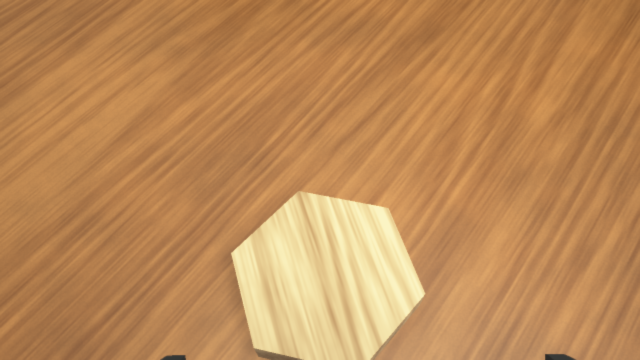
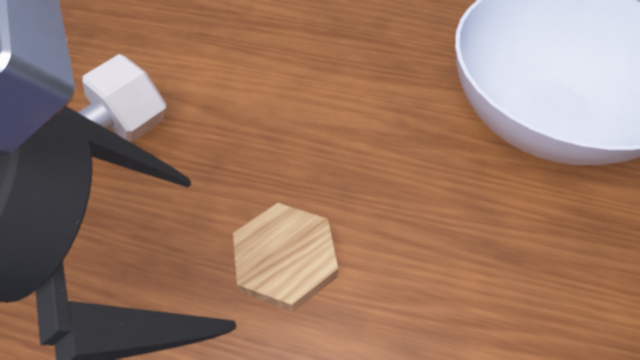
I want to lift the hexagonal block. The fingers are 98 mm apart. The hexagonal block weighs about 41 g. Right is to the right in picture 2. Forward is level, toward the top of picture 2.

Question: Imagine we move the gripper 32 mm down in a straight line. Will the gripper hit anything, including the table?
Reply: No.
